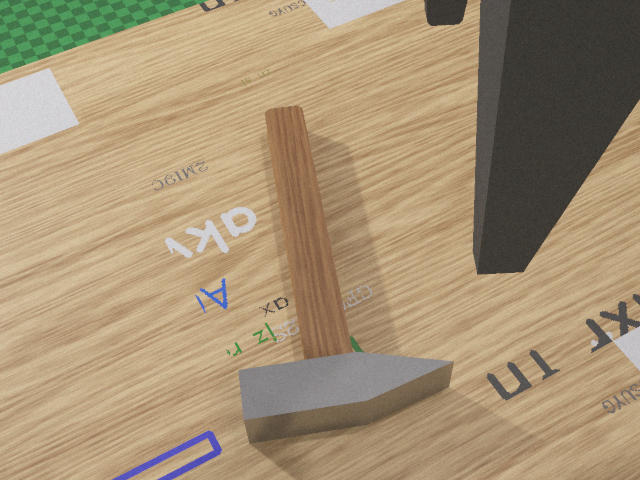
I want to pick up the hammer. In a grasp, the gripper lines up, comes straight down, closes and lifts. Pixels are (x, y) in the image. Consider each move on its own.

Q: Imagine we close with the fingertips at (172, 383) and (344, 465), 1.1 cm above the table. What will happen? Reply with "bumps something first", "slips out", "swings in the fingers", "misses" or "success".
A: slips out

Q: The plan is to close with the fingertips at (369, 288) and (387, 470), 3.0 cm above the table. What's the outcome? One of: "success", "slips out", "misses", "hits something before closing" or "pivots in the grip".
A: misses

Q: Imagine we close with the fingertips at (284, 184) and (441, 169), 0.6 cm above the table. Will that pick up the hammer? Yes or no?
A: No
